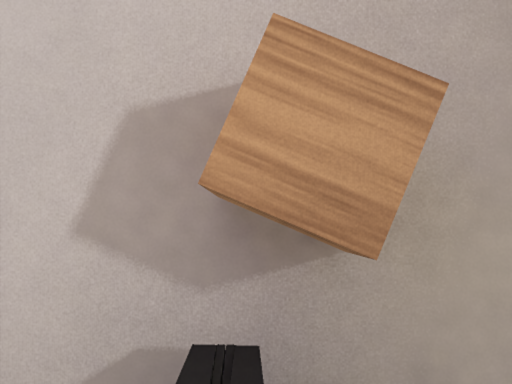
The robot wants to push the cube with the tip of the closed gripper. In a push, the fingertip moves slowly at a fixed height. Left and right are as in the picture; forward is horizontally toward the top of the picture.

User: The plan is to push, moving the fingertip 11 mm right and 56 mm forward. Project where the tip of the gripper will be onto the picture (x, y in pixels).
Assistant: (270, 128)

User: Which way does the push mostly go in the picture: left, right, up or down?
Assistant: up

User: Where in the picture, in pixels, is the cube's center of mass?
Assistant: (314, 150)

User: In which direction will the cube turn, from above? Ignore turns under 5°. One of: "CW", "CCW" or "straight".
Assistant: CW
